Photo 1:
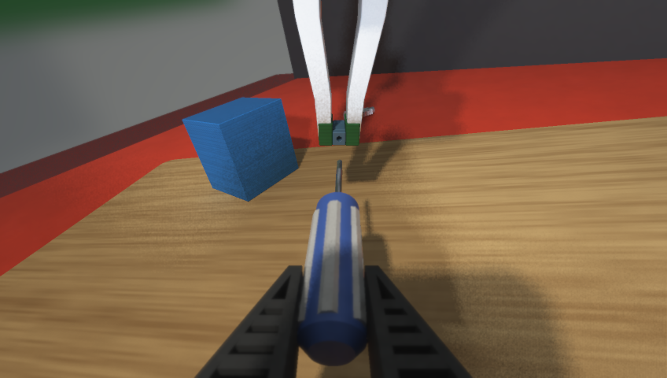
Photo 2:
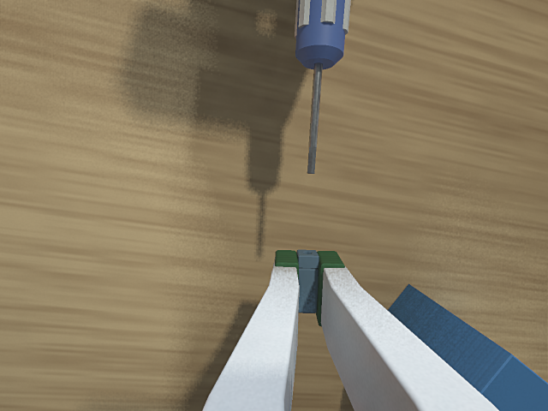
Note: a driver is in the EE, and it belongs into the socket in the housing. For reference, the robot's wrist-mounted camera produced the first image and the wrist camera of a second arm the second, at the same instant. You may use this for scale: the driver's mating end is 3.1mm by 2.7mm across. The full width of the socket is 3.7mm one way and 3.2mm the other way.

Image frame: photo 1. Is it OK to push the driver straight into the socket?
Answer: Not yet. Tilt the driver's rear end 2° right, pivoting on its tip. Then slide it straight in.

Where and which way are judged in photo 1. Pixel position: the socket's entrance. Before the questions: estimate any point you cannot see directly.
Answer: (339, 139)

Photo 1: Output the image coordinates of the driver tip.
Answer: (339, 161)

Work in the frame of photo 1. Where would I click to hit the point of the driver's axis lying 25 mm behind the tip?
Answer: (338, 186)

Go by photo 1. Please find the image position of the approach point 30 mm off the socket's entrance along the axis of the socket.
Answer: (340, 160)

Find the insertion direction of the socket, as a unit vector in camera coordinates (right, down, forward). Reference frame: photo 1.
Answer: [0.00, -0.54, 0.84]

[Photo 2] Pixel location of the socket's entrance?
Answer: (307, 252)

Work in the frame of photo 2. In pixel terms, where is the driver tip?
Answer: (310, 173)

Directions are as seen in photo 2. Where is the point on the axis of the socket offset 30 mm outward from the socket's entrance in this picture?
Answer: (310, 177)

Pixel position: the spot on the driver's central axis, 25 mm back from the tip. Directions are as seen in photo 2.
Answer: (315, 106)

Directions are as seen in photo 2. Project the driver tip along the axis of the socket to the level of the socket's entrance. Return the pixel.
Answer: (308, 252)

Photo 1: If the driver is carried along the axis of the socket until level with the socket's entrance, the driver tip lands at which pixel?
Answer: (338, 139)
